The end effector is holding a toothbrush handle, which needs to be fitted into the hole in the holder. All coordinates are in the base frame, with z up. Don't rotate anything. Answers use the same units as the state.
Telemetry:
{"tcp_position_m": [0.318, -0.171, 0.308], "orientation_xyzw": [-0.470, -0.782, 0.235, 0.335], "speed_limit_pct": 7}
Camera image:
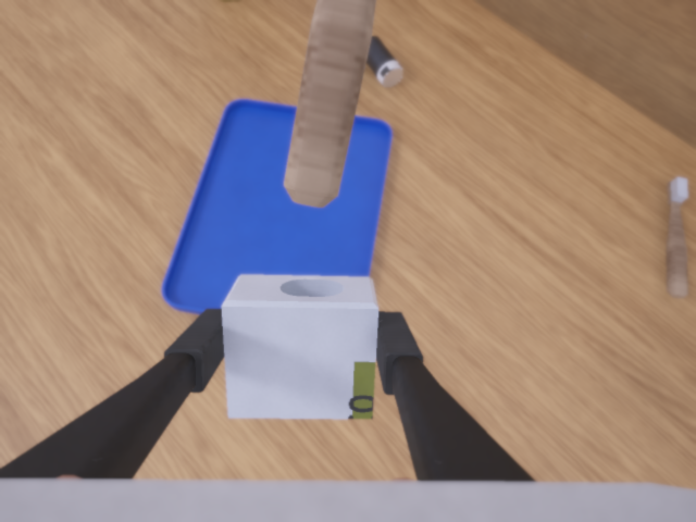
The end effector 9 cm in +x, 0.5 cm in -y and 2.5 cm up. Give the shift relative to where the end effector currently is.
[0.090, -0.005, 0.025]
